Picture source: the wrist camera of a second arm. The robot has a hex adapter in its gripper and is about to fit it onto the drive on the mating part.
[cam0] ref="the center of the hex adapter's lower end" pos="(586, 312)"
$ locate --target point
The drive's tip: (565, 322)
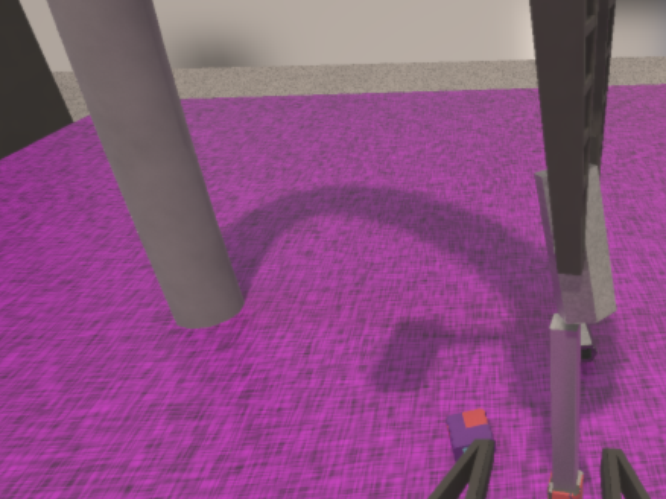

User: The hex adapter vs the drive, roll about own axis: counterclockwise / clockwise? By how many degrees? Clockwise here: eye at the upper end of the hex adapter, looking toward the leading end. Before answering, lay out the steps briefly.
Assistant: Across its leading end, its midline runs from (562, 319) to (611, 306)
Matched to the drive, that would run from (561, 314) to (612, 311)
So it's rolled about 28° counterclockwise
So: Counterclockwise, 28 degrees
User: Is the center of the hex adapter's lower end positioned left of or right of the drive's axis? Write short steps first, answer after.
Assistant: Leading end at (586, 312), drive at (565, 322)
Gap along the axis ≈ 4.7 mm
Pushed straight on, it lands at (586, 324)
Its miss has a component of 21.0 px right
Scale that way ≈ 2.94 px/mm
Offset = 21.0 / 2.94 = 7.1 mm
So: Right
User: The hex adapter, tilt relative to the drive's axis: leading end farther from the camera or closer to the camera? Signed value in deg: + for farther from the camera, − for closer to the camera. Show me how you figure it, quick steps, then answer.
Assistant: Leading end at (586, 312)
10 mm back along its center line: (582, 285)
If it were straight, that would be at (587, 287)
The difference has a component of 3.2 px farther from the camera
At about 1.62 px/mm, that's 3.2 / 1.62 = 2.0 mm
Its upper end leans asin(2.0 / 10) = 12° that way, so its leading end points closer to the camera
So: -12
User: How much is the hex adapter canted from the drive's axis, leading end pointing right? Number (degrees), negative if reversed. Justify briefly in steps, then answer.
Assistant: Leading end at (586, 312)
10 mm back along its center line: (582, 285)
If it were straight, that would be at (587, 287)
The difference has a component of 4.8 px left
At about 3.06 px/mm, that's 4.8 / 3.06 = 1.6 mm
Its upper end leans asin(1.6 / 10) = 9° that way, so its leading end points right
So: 9
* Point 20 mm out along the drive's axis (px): (565, 271)
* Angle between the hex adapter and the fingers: 15 degrees
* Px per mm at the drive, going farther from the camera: 1.7
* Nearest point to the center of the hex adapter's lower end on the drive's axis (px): (565, 310)
